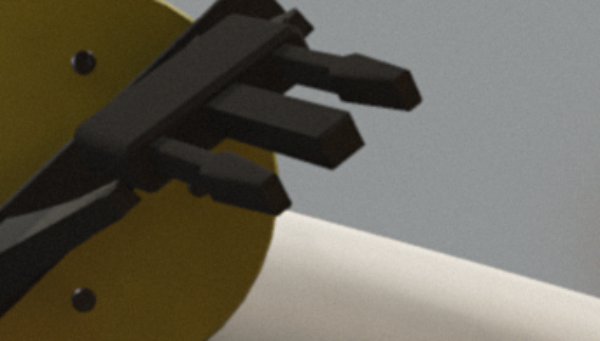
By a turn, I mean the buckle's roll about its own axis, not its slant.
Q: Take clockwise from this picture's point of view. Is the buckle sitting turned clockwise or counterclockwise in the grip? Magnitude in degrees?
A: clockwise, 8°
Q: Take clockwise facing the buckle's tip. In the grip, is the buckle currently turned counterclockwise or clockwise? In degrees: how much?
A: clockwise, 8°
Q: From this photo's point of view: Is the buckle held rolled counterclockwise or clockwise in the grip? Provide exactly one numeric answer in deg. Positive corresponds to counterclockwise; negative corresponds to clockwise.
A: -8
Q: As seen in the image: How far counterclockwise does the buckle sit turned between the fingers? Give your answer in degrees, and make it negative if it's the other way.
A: -8
